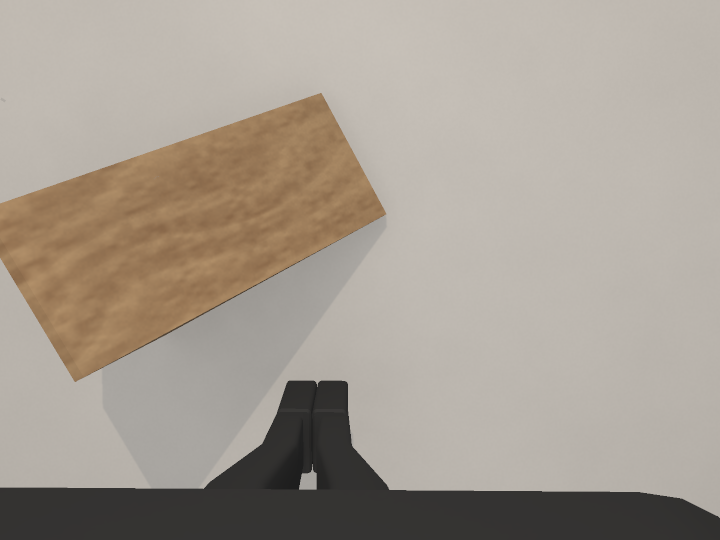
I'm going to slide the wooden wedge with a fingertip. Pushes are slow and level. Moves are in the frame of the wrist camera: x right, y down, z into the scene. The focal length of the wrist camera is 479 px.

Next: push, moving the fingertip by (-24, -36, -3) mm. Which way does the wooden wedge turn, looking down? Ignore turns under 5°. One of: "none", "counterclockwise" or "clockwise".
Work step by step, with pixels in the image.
The push goes from (317, 409) to (219, 270).
In the image, it goes mostly up.
The center of mass is at (191, 235).
The push's line passes through the center of mass.
Pushing up, through the center of mass, slides it with almost no turn.
Answer: none

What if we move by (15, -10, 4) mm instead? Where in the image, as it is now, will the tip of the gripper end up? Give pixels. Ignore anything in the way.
(377, 365)
